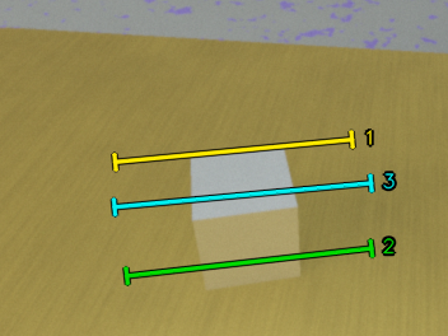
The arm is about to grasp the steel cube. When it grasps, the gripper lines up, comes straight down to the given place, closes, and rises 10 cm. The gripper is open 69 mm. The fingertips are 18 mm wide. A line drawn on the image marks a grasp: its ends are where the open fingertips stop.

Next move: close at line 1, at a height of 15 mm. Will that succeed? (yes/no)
no
